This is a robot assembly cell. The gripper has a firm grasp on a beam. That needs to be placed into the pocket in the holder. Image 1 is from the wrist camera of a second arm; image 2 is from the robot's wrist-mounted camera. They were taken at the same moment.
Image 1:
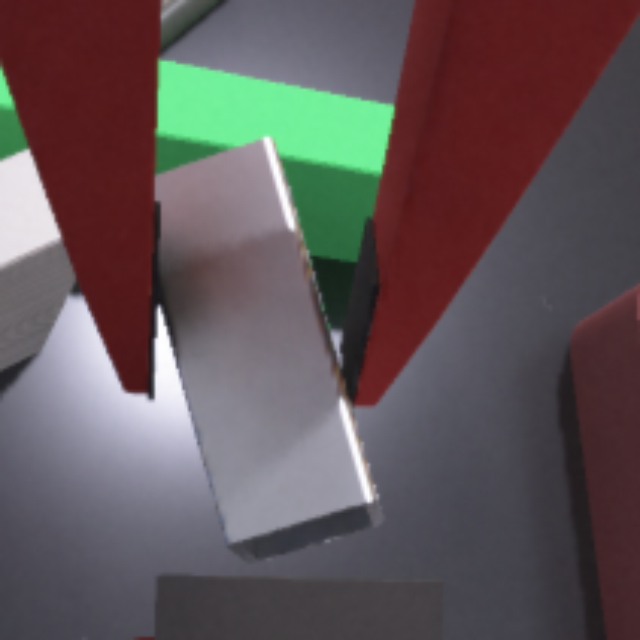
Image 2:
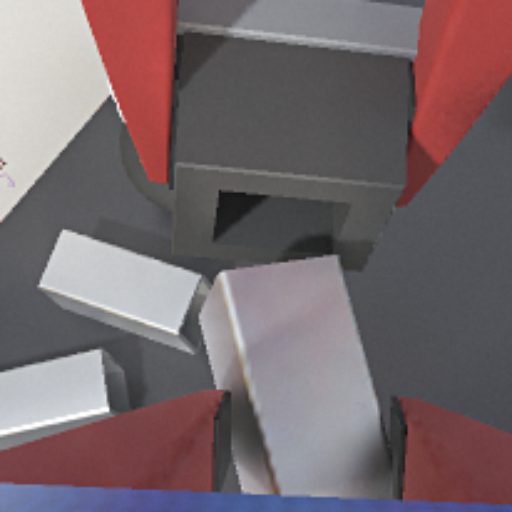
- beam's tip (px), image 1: [308, 534]
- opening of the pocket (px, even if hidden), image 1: [299, 597]
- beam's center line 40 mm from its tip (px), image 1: [227, 246]
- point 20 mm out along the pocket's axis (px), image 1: [302, 444]
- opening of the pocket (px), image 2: [278, 224]
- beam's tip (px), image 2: [266, 287]
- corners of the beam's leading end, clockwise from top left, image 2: [218, 271], [341, 254], [308, 301], [197, 319]
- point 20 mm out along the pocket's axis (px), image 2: [273, 344]
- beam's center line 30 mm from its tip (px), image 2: [312, 464]
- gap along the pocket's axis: 0.9 cm
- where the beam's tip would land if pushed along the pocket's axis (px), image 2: [269, 234]
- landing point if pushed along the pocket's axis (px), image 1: [307, 602]
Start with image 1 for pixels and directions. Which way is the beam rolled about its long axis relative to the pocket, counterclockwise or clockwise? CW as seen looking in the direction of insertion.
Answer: clockwise
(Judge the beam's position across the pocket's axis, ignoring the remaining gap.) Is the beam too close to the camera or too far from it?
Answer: Too far
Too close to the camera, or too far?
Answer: Too far.
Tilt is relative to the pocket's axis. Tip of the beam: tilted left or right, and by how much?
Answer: Right by 17°
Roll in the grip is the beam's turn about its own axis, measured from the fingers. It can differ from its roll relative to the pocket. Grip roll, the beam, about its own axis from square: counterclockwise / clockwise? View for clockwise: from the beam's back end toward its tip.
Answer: clockwise
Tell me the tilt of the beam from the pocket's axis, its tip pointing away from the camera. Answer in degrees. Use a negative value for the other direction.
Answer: 1
